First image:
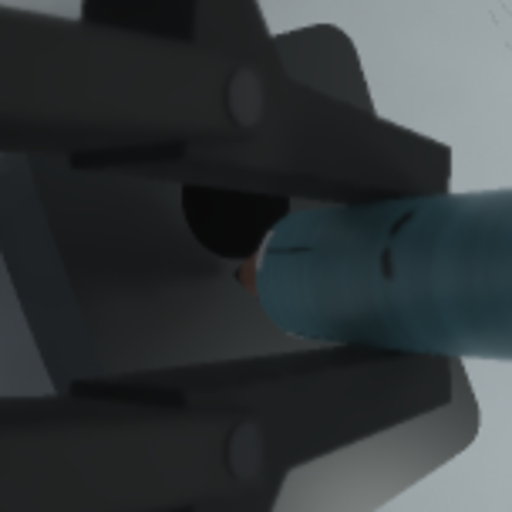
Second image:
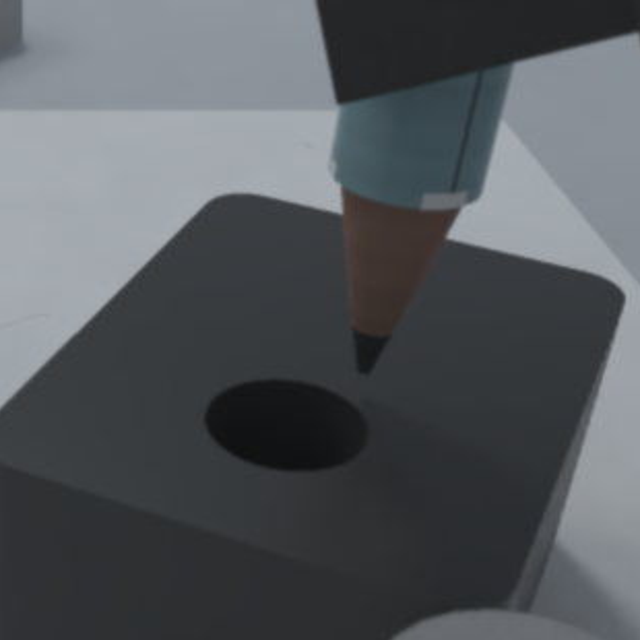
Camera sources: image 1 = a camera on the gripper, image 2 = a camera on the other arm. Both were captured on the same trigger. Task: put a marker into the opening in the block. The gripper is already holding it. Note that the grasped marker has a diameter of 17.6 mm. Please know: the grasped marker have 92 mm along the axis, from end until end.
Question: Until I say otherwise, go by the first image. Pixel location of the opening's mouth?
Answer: (237, 198)
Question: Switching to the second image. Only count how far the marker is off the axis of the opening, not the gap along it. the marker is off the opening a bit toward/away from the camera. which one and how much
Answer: away, 9.4 mm
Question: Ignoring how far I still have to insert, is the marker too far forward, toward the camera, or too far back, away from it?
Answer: It's too far back.
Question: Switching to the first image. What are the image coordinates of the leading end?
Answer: (239, 274)
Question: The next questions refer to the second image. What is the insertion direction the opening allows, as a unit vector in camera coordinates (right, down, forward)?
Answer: [-0.04, 0.80, 0.60]
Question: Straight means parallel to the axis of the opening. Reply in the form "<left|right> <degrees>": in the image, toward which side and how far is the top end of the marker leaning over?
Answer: right 2.1
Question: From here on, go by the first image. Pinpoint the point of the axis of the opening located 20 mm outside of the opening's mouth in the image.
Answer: (291, 180)
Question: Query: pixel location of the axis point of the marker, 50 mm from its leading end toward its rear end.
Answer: (411, 274)
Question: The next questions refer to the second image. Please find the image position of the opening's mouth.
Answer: (286, 423)
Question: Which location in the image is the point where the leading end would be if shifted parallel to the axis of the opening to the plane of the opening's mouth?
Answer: (359, 392)
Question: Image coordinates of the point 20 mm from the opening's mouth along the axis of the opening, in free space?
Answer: (306, 276)
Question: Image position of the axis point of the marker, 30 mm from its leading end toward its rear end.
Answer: (413, 137)
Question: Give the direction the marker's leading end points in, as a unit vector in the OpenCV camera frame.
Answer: [-0.08, 0.82, 0.57]
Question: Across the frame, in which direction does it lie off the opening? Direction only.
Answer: right
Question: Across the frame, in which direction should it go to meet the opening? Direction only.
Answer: left
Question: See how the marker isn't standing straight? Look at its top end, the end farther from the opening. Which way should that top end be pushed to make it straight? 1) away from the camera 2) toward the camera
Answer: 2
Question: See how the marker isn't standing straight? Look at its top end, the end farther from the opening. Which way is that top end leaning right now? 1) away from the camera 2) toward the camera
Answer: 1
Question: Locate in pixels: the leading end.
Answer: (363, 370)
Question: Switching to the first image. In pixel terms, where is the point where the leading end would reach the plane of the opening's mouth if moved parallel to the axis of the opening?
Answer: (231, 275)
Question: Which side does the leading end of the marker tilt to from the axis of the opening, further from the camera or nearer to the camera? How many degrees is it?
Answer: Further, 0.8°
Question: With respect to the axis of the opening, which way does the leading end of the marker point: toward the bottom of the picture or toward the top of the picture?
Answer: Up
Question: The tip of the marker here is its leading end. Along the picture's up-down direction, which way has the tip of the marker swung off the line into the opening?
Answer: Upward
